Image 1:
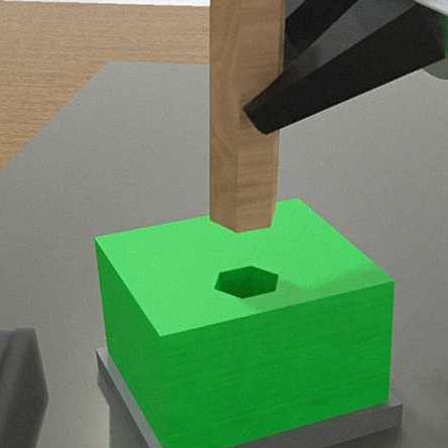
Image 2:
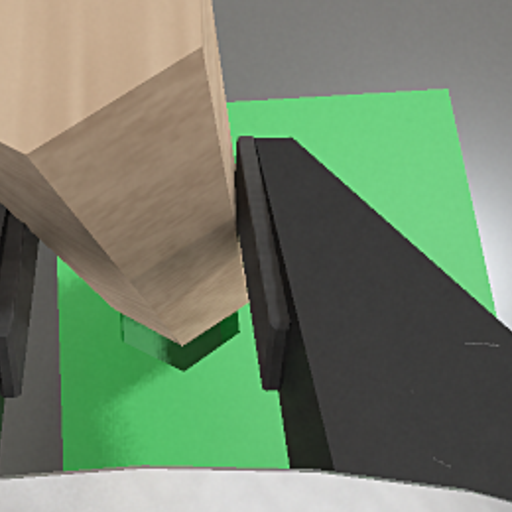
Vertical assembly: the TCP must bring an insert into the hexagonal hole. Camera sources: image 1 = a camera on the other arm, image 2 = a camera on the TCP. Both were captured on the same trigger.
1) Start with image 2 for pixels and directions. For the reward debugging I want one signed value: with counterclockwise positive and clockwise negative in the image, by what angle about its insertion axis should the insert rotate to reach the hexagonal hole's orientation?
2.7°
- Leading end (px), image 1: (243, 214)
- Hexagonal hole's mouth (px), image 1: (246, 281)
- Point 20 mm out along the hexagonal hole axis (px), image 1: (245, 230)
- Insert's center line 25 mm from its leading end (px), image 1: (244, 148)
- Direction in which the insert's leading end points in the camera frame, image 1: [-0.06, 0.79, 0.61]
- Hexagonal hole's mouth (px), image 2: (178, 302)
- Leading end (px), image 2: (179, 267)
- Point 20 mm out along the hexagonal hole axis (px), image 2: (182, 280)
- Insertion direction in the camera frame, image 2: [-0.02, 0.37, 0.93]
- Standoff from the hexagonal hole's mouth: 26.5 mm
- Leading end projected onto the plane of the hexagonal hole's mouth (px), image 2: (174, 298)
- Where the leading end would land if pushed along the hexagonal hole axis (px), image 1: (245, 283)
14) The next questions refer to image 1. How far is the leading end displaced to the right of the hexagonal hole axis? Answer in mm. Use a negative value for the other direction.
-0.5
